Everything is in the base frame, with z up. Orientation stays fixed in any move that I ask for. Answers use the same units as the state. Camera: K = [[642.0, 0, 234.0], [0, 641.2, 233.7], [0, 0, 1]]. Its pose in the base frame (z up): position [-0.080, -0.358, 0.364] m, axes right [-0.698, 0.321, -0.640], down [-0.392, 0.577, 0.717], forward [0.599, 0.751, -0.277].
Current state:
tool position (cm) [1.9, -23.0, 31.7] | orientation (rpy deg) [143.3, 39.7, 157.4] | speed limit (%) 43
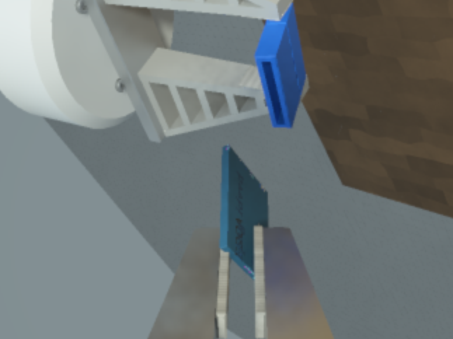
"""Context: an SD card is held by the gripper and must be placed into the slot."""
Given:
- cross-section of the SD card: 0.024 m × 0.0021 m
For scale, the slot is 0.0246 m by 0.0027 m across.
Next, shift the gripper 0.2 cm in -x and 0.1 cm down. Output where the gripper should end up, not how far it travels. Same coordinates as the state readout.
[1.7, -23.0, 31.6]
